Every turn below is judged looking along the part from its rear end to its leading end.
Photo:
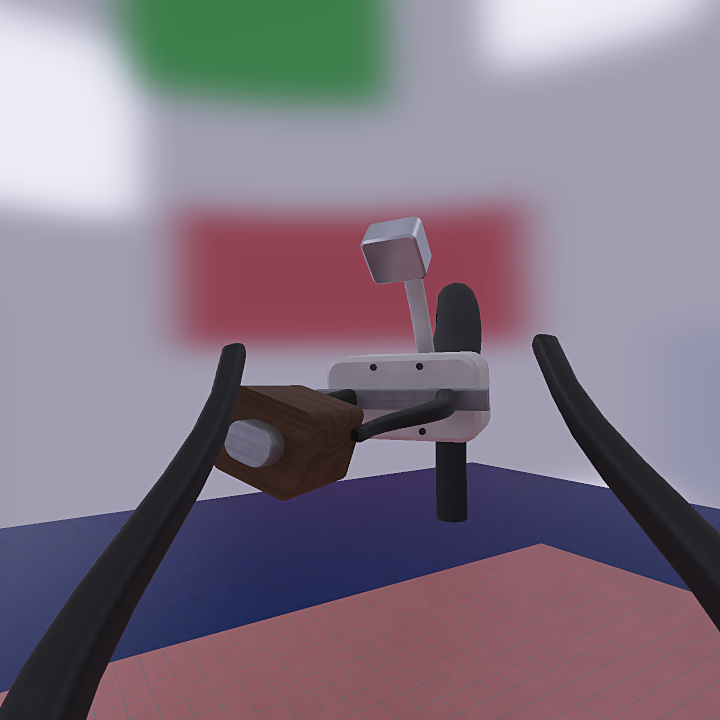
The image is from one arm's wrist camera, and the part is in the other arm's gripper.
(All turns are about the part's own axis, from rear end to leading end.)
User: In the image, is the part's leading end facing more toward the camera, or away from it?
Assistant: Toward
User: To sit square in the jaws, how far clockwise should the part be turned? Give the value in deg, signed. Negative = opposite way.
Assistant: 19
